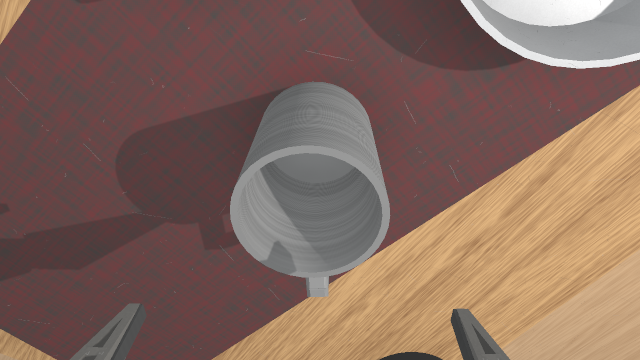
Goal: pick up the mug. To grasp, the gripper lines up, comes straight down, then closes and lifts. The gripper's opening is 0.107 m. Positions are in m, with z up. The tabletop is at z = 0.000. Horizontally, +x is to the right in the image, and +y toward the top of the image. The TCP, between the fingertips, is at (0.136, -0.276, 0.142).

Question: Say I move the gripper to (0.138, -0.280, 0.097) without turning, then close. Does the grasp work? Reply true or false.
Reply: false

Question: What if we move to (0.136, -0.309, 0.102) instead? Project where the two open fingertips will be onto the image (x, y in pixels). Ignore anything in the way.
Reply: (192, 294) and (418, 297)

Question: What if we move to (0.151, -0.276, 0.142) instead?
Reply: (187, 310) and (494, 315)

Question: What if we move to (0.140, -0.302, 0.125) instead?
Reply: (183, 322) and (439, 326)

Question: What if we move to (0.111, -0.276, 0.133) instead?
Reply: (88, 289) and (376, 293)

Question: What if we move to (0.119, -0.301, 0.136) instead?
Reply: (122, 344) and (393, 348)

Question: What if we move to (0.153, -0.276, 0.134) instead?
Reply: (198, 294) and (492, 298)
